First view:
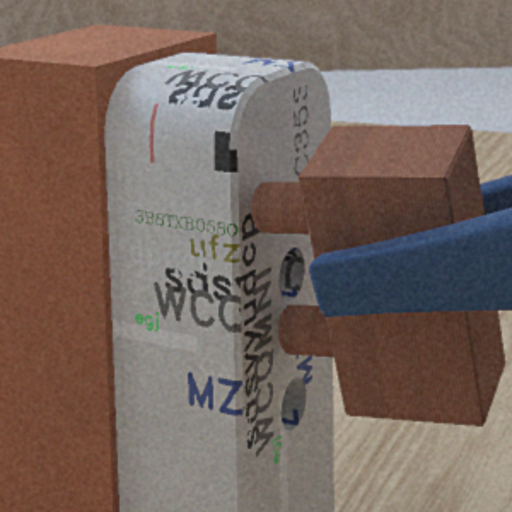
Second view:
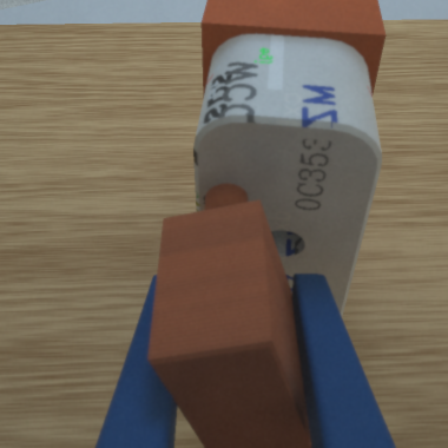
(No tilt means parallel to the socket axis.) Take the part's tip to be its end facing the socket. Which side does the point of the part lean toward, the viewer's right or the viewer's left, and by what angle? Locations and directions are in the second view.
The viewer's left, 7°
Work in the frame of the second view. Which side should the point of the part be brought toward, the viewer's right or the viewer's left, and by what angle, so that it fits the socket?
The viewer's right, 7°
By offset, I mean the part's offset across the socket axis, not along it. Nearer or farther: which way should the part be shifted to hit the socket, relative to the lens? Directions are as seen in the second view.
Farther
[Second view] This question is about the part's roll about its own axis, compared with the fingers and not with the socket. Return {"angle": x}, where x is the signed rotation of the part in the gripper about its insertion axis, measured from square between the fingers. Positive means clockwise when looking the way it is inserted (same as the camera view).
{"angle": -15}
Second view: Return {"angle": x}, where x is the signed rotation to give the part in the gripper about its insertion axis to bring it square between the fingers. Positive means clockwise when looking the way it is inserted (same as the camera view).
{"angle": 15}
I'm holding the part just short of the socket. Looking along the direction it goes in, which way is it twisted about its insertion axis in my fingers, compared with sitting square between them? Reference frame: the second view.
Counterclockwise
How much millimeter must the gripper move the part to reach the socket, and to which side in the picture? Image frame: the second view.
7.7 mm to the right
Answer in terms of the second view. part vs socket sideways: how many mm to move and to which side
7.7 mm, right
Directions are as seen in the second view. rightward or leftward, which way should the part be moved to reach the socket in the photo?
rightward
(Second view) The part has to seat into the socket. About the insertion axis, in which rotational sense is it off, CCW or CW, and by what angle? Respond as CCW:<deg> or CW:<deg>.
CCW:15
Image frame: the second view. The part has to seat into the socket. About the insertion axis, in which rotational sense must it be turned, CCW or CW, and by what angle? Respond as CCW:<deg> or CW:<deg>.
CW:15
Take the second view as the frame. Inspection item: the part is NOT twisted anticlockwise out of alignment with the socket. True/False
False
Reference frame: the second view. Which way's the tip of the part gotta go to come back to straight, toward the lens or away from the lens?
Toward
